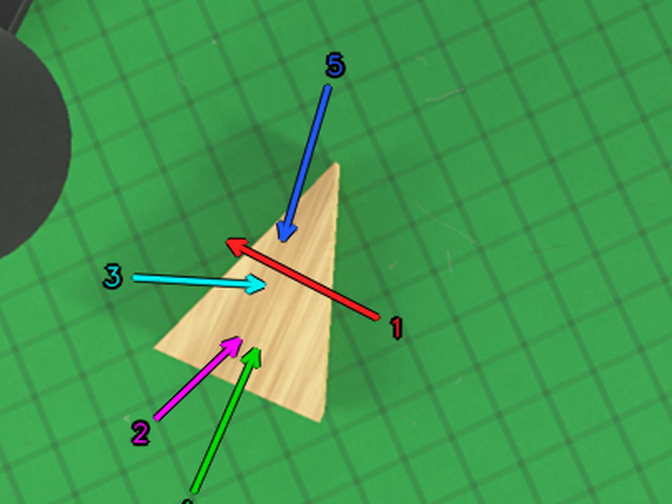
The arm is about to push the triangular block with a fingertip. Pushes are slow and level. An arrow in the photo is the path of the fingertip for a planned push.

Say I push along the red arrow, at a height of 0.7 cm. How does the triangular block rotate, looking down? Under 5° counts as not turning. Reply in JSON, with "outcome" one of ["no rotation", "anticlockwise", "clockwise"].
{"outcome": "anticlockwise"}
